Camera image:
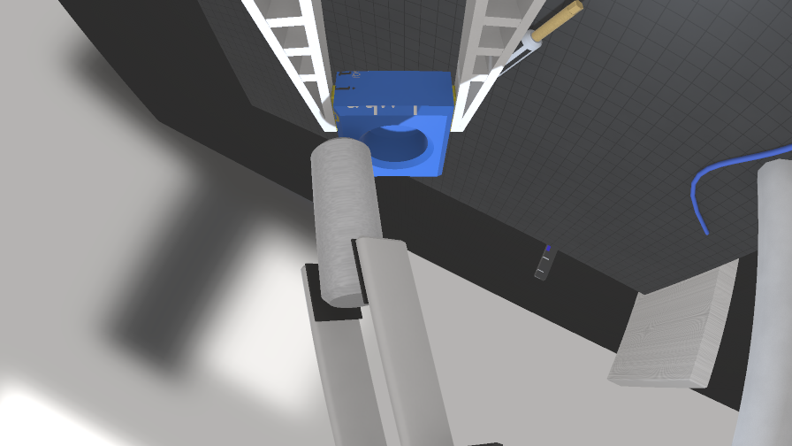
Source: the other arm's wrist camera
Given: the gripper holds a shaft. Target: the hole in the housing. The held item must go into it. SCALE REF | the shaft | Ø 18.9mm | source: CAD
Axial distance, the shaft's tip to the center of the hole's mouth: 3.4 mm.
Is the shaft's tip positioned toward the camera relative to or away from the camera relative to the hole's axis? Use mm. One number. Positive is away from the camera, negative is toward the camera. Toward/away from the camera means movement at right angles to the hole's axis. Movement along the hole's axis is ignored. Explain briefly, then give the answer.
Tip at x=340, y=151, hole at x=394, y=148
Gap along the axis ≈ 3.4 mm
Pushed straight in, it lands at x=340, y=142
Its miss has a component of 4.7 px toward the camera
Scale that way ≈ 1.76 px/mm
Offset = 4.7 / 1.76 = 2.7 mm
Answer: -2.7

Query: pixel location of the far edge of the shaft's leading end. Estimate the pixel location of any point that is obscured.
x=341, y=163

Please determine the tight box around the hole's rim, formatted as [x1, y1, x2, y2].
[361, 129, 428, 166]

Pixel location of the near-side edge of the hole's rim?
x=397, y=129

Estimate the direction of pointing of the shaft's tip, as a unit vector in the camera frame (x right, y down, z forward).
[-0.14, -0.90, 0.41]

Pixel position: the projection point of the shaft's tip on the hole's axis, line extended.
x=394, y=157
